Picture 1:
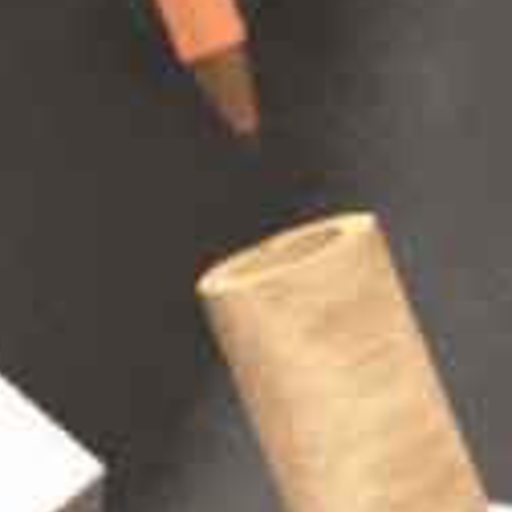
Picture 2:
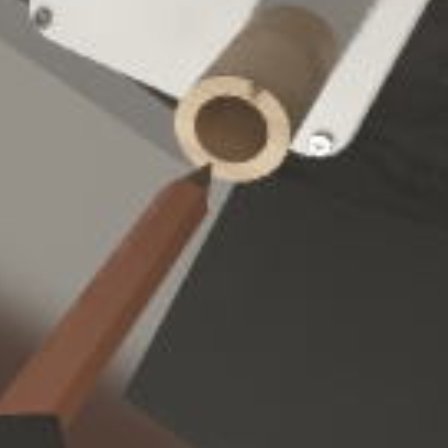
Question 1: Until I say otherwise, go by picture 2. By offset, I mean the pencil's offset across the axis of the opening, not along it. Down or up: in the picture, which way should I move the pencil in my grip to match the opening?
up
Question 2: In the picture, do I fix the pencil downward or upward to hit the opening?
Fix it upward in the picture.
